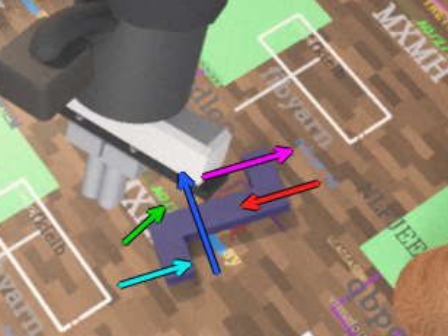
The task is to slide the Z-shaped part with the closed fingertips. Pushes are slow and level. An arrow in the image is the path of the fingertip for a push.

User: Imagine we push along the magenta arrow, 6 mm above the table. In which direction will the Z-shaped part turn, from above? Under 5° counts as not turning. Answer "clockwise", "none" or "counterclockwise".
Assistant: clockwise
